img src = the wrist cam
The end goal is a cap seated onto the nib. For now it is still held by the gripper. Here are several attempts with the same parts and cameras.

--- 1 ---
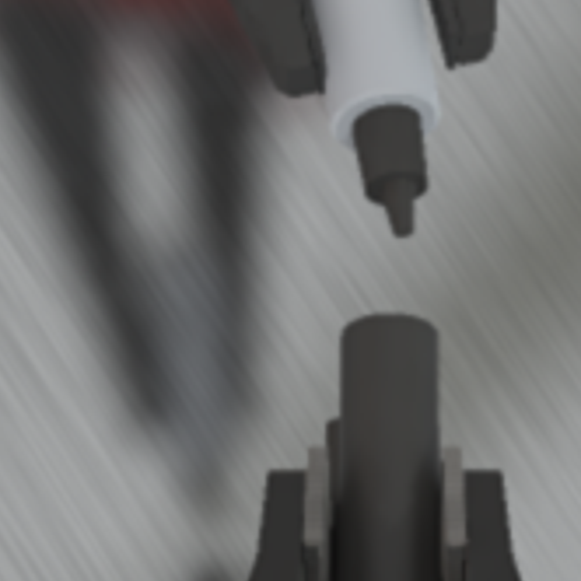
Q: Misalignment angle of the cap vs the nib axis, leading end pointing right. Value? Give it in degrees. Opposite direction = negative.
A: 8

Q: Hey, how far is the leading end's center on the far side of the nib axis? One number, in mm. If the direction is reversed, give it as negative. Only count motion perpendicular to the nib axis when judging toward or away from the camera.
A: 7.7

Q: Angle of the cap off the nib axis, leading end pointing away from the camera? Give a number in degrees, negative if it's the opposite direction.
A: 1
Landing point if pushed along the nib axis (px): (378,264)
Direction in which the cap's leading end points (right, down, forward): [0.00, -0.96, 0.26]

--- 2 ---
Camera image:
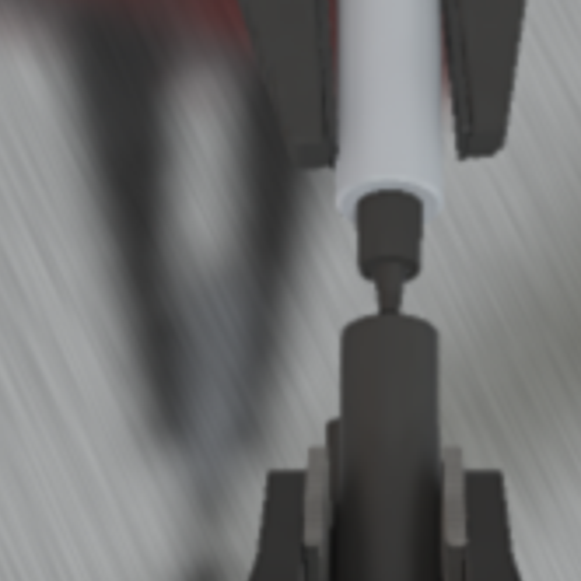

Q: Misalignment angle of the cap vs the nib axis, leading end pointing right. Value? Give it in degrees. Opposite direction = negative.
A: 0

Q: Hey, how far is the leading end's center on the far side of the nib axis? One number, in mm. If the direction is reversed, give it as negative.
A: 0.0

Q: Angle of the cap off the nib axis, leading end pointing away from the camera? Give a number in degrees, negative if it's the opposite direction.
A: 0
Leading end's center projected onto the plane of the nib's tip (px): (389,313)
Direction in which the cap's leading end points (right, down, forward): [0.00, -0.96, 0.26]

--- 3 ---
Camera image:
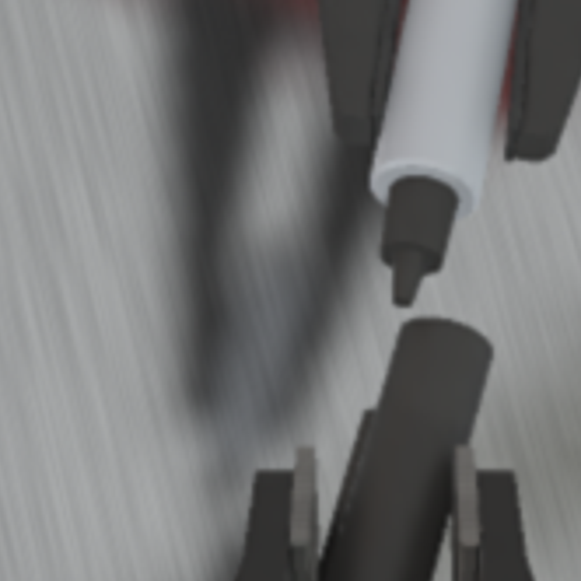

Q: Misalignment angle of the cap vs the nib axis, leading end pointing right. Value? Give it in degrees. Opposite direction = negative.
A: 5

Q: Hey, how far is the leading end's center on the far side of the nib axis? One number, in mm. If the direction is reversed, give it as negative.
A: 7.0

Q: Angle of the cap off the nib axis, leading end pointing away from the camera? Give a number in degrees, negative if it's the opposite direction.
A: 0
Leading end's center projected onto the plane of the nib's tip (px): (447,335)
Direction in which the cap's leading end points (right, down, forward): [0.26, -0.92, 0.28]

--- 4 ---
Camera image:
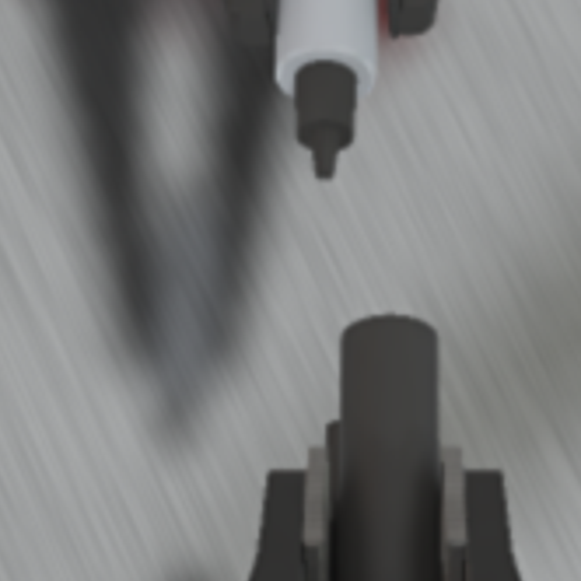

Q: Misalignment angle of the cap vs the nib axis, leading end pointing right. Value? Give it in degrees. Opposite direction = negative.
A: 0

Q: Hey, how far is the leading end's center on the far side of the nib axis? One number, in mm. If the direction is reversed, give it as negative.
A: -6.1

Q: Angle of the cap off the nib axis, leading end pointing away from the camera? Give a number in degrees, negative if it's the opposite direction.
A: 2
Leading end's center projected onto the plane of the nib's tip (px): (389,153)
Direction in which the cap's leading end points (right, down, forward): [0.00, -0.95, 0.30]
